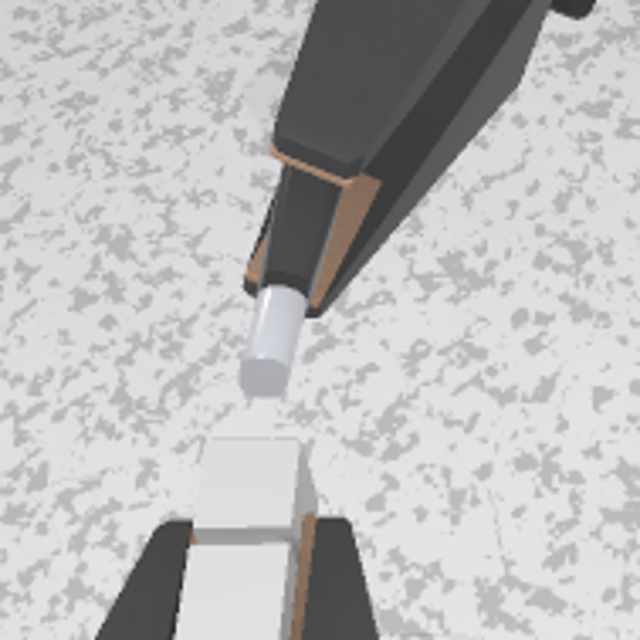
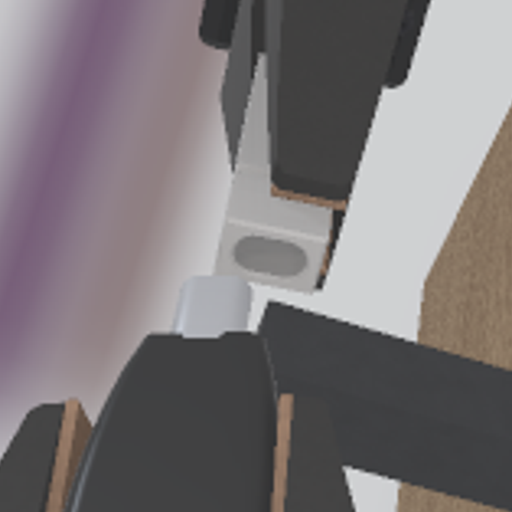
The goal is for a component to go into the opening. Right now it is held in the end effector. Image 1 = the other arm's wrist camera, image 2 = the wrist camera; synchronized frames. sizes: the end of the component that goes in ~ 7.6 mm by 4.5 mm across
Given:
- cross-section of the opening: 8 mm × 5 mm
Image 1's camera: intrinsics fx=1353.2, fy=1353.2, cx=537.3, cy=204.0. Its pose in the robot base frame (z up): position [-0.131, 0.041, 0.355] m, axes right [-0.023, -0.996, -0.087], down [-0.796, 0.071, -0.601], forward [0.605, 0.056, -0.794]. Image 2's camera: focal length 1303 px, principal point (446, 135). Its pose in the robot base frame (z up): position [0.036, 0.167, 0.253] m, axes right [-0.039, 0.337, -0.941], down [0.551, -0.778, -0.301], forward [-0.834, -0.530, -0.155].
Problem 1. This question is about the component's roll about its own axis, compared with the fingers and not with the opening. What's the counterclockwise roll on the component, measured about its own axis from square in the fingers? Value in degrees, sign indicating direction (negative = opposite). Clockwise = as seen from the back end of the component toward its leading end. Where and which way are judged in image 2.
0

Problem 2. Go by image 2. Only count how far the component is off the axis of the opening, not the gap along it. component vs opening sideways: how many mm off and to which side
4.9 mm, left

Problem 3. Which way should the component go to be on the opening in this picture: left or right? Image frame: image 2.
right

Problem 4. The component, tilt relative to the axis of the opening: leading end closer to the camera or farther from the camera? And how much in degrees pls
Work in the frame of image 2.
Closer, 6 deg

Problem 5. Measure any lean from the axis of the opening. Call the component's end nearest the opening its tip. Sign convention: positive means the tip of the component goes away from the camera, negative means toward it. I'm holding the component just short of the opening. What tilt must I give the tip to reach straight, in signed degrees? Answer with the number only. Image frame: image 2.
6

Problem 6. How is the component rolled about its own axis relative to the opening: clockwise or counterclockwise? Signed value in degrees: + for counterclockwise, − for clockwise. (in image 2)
17

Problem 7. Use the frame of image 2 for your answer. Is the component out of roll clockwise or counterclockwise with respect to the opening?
Counterclockwise
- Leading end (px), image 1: (263, 378)
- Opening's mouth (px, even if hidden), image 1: (264, 467)
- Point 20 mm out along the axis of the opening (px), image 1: (287, 291)
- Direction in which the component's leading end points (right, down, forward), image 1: [-0.08, 0.76, -0.64]
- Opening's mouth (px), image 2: (269, 259)
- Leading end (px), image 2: (217, 289)
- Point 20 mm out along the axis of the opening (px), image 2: (248, 393)
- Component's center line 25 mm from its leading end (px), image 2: (176, 494)
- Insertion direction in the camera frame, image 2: [-0.01, -0.57, 0.82]
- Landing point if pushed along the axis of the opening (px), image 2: (225, 249)
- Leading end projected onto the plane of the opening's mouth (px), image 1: (255, 440)

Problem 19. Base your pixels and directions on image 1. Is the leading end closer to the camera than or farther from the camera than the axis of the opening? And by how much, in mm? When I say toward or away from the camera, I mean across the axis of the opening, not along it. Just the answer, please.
Closer, 4.8 mm

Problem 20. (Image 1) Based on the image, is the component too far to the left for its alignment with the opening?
Yes

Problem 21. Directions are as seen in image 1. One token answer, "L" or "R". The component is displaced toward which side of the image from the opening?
L

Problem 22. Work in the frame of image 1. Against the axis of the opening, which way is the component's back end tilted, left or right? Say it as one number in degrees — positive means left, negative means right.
-5

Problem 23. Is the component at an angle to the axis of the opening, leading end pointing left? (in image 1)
Yes
